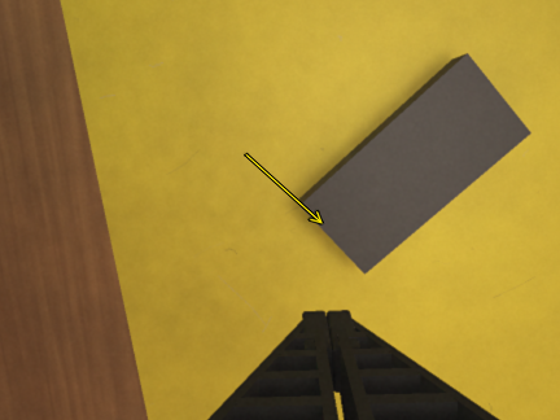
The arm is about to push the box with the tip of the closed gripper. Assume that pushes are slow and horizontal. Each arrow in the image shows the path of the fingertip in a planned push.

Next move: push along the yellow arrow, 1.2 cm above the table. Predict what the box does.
It slides, and turns counterclockwise by about 20° (seen from above).
